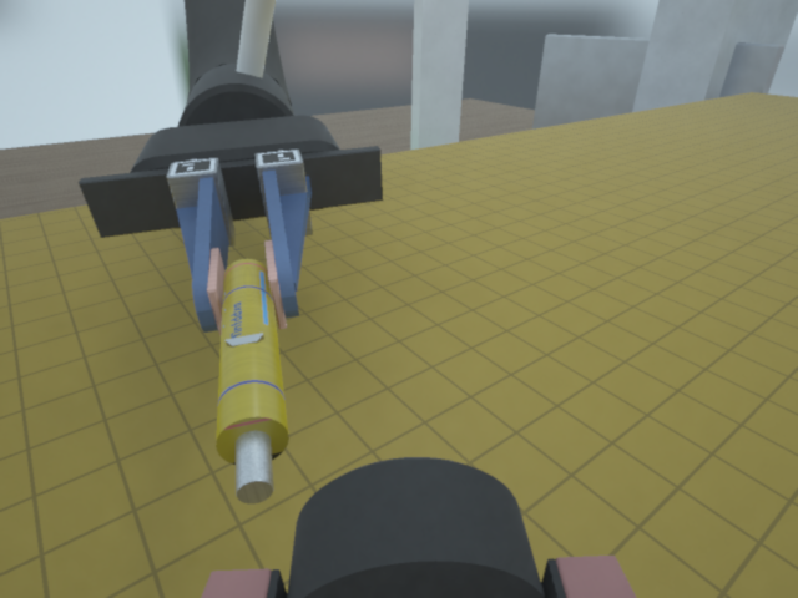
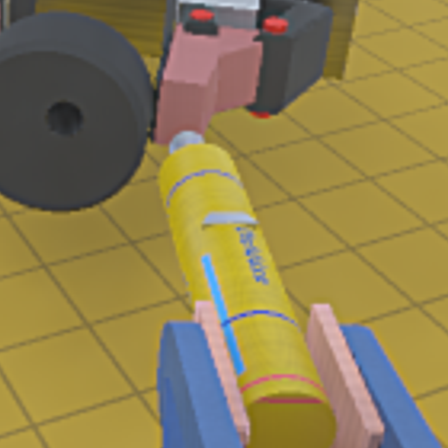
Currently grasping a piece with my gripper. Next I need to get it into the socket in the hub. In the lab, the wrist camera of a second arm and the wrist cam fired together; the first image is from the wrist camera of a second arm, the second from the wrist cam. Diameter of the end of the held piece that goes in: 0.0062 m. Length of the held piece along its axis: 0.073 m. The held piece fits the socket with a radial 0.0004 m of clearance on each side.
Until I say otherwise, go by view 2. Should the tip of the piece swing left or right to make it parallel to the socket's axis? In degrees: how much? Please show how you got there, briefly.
Tip at [186, 145]
50 mm back along its center line: [244, 318]
If it were straight, that would be at [165, 311]
The difference has a component of 78.2 px right
At about 7.34 px/mm, that's 78.2 / 7.34 = 10.7 mm
Its rear end leans asin(10.7 / 50) = 12° that way, so its tip points left
Answer: 12 degrees right
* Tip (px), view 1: [255, 492]
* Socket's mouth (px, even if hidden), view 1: [391, 511]
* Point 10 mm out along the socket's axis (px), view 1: [388, 460]
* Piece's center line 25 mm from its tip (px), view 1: [251, 391]
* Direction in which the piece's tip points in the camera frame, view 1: [0.27, 0.53, -0.81]
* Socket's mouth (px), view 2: [64, 118]
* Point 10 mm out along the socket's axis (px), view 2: [56, 143]
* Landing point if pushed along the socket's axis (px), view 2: [188, 132]
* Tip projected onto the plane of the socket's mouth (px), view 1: [248, 521]
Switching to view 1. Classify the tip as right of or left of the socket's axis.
Left
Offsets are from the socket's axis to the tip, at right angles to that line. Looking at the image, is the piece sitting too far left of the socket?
Yes
